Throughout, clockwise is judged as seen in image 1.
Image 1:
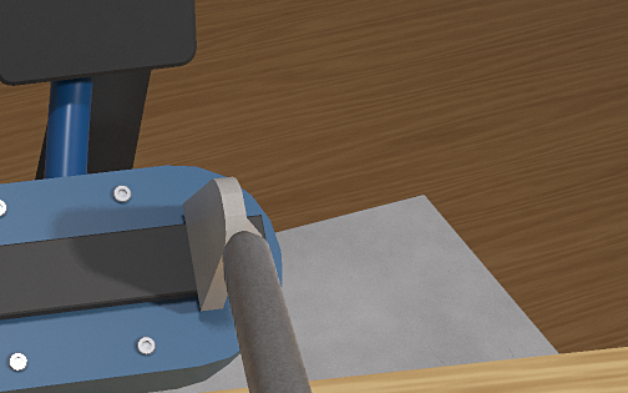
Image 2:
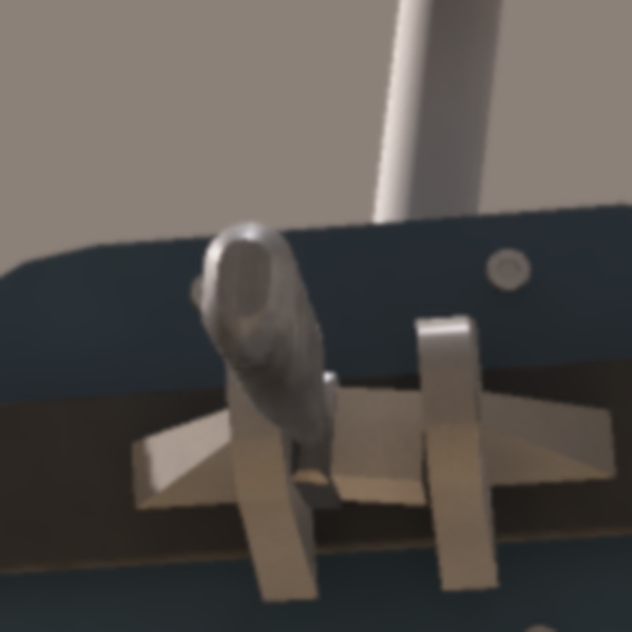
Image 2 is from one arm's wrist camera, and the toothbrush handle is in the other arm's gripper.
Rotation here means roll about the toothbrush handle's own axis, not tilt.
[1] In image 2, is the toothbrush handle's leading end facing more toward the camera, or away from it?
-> toward
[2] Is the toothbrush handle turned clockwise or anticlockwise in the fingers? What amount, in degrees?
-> 7.4 deg anticlockwise
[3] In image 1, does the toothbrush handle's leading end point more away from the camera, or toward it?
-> away
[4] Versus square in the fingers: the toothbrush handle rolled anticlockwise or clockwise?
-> anticlockwise
